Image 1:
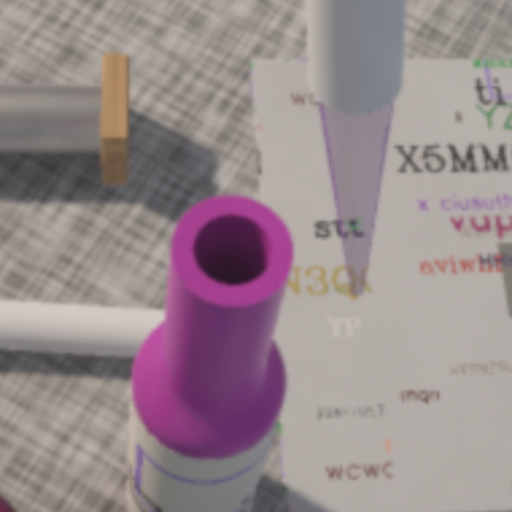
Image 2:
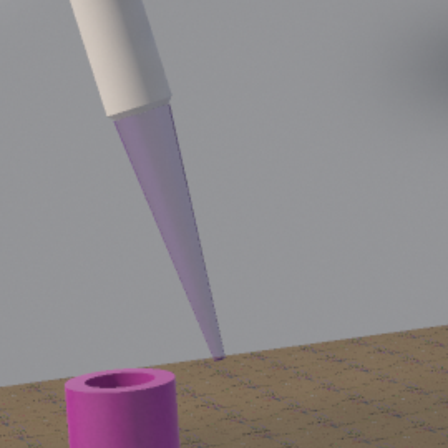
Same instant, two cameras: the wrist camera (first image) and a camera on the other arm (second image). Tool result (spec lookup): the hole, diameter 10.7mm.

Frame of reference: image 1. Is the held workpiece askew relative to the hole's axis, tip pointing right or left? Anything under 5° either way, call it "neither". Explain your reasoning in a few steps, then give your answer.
Tip at (357, 290)
30 mm back along its center line: (356, 145)
If it were straight, that would be at (396, 185)
The difference has a component of 48.4 px left
At about 8.54 px/mm, that's 48.4 / 8.54 = 5.7 mm
Its tail end leans asin(5.7 / 30) = 11° that way, so its tip points right
Answer: Right
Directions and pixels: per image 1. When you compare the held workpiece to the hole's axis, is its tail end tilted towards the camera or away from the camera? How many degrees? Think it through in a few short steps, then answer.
If it were straight, the held workpiece would be seen about 26° from end-on
It's seen about 35° from end-on
Its tail end leans 35 - 26 = 9° away from the camera, so its tip points towards the camera
Answer: Away, 9°
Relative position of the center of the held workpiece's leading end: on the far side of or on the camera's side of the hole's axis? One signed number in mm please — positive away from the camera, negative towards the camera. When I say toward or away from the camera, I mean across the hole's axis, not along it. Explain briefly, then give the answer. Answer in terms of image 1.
Image 1: tip at (357, 290), hole at (232, 249)
Image 2: tip at (219, 359), hole at (120, 380)
Let g be the gap along the axis, d the offset away from image 1's camera, and s the offset to the right in image 1
s ≈ 17.7 mm
In image 1 it looks -2.6 mm out along the axis: 0.44 g + 0.89 d - 0.1 s = -2.6
In image 2 it looks 2.0 mm out along the axis: 0.98 g + 0.18 d + 0.1 s = 2.0
Solving: g = 0.4 mm, d = -1.2 mm
Answer: -1.2
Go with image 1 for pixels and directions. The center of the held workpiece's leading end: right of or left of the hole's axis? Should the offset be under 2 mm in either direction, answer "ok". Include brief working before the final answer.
Tip at (357, 290), hole at (232, 249)
Gap along the axis ≈ 0.4 mm
Pushed straight in, it lands at (356, 291)
Its miss has a component of 130.8 px right
Scale that way ≈ 7.41 px/mm
Offset = 130.8 / 7.41 = 17.7 mm
Answer: Right
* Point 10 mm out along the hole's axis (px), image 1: (238, 215)
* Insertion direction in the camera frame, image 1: [-0.14, 0.47, 0.87]
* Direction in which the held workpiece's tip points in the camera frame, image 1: [0.01, 0.63, 0.78]
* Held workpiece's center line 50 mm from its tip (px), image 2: (122, 52)
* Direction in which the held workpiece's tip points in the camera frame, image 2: [0.30, 0.95, 0.11]
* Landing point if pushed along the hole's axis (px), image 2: (219, 361)
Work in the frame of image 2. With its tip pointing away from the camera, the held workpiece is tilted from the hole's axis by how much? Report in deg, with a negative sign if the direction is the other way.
-1
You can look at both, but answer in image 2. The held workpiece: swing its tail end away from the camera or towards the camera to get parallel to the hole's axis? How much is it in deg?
Towards, 1°
